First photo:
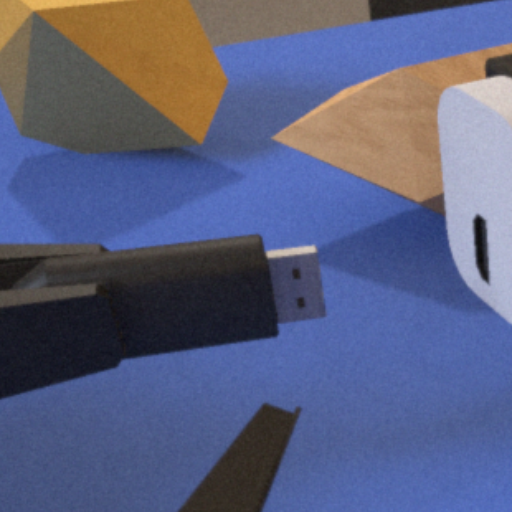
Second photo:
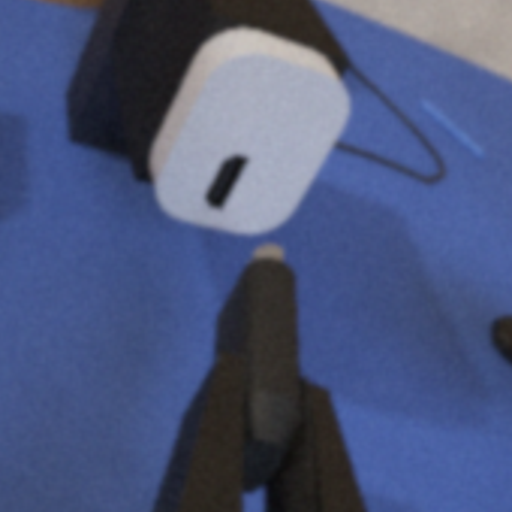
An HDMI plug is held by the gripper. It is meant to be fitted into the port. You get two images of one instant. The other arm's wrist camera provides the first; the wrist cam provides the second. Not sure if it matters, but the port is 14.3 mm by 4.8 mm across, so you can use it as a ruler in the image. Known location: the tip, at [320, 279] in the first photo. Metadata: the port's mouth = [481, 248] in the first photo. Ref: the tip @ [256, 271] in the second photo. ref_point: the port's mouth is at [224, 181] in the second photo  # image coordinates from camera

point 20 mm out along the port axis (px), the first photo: [391, 275]
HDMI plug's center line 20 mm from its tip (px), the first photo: [207, 294]
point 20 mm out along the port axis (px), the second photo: [243, 239]
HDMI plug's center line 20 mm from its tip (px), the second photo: [254, 337]
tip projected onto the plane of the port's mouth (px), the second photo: [222, 170]
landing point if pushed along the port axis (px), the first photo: [475, 232]

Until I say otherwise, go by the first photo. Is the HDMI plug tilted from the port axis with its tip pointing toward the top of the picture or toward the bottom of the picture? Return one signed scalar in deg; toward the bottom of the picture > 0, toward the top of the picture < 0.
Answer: 10

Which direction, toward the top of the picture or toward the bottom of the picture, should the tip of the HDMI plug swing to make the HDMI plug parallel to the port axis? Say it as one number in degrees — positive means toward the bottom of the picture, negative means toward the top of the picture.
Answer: -10

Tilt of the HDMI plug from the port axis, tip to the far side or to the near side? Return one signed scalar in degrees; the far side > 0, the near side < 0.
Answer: -13
